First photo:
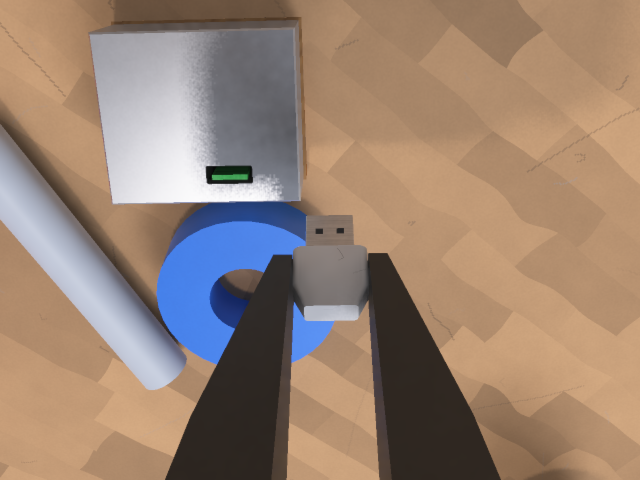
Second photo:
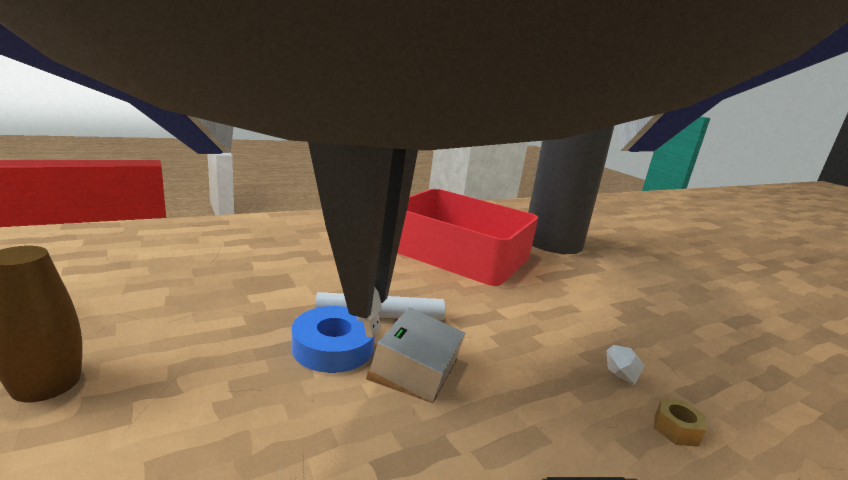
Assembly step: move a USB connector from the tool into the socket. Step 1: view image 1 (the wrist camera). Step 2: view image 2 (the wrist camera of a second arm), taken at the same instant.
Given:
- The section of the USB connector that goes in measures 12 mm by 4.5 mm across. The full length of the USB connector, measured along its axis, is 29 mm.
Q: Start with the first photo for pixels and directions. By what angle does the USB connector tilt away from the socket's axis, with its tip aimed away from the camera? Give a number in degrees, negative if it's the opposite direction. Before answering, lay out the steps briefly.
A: If it were straight, the USB connector would be seen about 20° from end-on
It's seen about 47° from end-on
Its tail end leans 47 - 20 = 27° away from the camera, so its tip points toward the camera
Answer: -27

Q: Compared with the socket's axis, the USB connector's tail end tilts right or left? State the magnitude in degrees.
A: right, 7°

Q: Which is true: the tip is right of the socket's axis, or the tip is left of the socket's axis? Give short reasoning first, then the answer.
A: Tip at [329, 220], socket at [229, 174]
Gap along the axis ≈ 11.7 mm
Pushed straight in, it lands at [329, 205]
Its miss has a component of 104.5 px right
Scale that way ≈ 3.7 px/mm
Offset = 104.5 / 3.7 = 28.2 mm
Answer: right

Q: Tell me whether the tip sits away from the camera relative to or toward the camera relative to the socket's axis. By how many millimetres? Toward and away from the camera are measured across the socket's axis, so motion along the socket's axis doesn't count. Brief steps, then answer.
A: The first photo: tip at [329, 220], socket at [229, 174]
The second photo: tip at [374, 332], socket at [400, 332]
Let g be the gap along the axis, d the offset away from the first photo's camera, and s the offset to the right in the first photo
s ≈ 28.3 mm
In the first photo it looks -0.3 mm out along the axis: 0.31 g + 0.92 d - 0.22 s = -0.3
In the second photo it looks -4.4 mm out along the axis: 0.81 g + 0.27 d - 0.52 s = -4.4
Solving: g = 11.9 mm, d = 2.4 mm
Answer: away, 2.4 mm
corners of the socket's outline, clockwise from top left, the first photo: [205, 166], [252, 165], [253, 183], [206, 184]
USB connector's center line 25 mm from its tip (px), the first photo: [331, 298]
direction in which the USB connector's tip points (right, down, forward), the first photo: [0.00, -0.76, 0.65]
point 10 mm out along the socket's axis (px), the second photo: [404, 320]
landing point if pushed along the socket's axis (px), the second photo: [370, 347]
